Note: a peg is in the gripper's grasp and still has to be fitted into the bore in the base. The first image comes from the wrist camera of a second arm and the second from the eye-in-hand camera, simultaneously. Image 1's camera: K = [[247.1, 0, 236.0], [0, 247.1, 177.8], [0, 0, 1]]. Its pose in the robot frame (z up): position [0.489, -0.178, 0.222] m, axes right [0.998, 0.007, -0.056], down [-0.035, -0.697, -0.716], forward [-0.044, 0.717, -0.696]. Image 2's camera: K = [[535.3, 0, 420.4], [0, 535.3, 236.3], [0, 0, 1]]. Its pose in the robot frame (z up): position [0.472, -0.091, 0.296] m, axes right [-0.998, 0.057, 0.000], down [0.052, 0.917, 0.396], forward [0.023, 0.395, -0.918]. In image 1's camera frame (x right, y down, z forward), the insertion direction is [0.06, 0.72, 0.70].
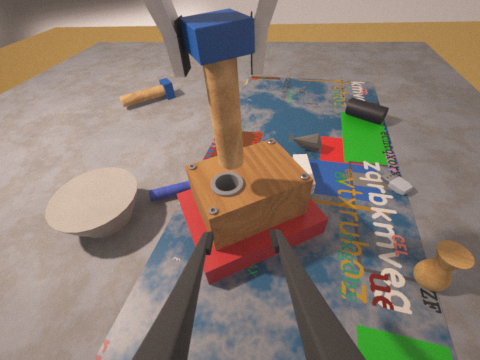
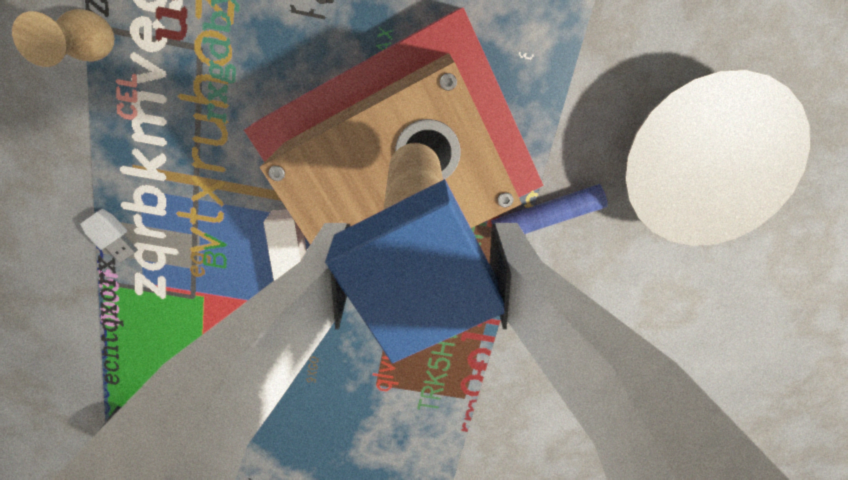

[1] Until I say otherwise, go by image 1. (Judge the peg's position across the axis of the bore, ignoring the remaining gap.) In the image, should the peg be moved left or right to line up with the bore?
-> Left

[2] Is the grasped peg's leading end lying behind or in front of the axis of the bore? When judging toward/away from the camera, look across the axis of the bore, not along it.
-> In front

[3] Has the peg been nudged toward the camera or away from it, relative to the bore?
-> Toward it

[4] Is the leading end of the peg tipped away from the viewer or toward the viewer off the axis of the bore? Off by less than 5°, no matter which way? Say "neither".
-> neither

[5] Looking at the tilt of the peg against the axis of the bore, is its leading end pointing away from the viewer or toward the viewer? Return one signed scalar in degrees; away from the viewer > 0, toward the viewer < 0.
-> 0

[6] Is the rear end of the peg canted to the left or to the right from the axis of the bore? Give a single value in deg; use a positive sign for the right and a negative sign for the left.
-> -1
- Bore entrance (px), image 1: (227, 182)
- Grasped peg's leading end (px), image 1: (231, 163)
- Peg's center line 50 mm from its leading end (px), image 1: (224, 102)
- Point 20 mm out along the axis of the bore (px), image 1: (225, 164)
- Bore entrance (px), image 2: (427, 153)
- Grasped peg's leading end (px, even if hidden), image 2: (414, 167)
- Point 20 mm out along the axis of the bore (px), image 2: (428, 166)
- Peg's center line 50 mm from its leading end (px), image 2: (416, 214)
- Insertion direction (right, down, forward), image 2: [0.00, -0.40, 0.92]
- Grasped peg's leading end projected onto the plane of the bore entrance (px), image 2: (415, 153)
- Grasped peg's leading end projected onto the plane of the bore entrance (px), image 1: (233, 182)
